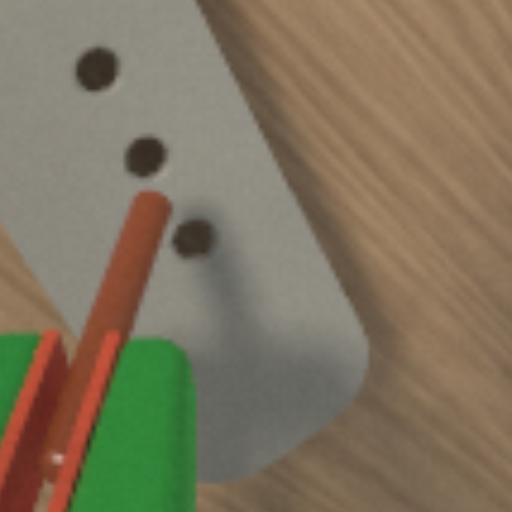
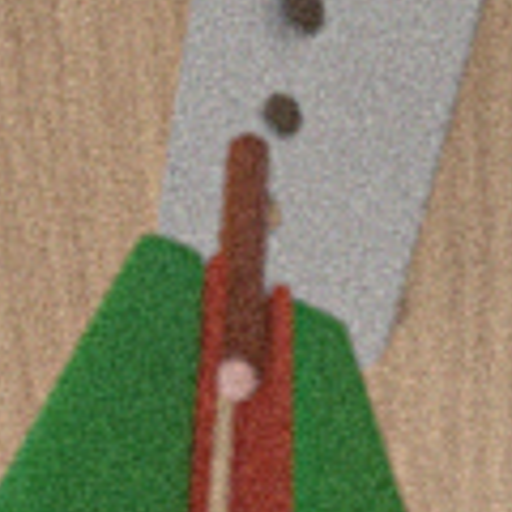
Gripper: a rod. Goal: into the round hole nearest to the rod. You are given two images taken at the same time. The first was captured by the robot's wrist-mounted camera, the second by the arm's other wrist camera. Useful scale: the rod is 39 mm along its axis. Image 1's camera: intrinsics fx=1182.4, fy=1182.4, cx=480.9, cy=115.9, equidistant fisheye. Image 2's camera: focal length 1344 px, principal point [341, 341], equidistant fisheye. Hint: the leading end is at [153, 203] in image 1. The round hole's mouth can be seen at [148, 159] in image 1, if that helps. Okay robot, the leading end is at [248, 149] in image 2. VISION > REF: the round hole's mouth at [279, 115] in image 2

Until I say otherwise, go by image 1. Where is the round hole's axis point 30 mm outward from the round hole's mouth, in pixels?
[232, 255]
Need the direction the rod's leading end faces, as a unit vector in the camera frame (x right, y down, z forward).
[0.00, -0.54, 0.84]
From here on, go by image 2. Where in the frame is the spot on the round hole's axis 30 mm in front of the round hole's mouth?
[97, 212]
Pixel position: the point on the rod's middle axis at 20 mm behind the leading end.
[242, 252]
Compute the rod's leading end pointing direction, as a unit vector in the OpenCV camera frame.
[-0.03, -0.57, 0.82]
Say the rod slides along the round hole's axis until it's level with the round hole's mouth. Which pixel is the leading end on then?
[301, 121]
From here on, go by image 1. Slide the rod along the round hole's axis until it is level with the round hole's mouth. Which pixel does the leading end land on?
[130, 175]
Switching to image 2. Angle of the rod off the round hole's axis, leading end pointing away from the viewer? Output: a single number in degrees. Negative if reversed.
+26
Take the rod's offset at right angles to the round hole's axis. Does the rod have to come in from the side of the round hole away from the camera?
No
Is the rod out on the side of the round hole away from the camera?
No
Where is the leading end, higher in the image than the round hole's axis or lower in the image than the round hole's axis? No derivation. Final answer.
lower
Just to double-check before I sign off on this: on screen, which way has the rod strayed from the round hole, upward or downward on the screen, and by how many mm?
Downward, 1.7 mm
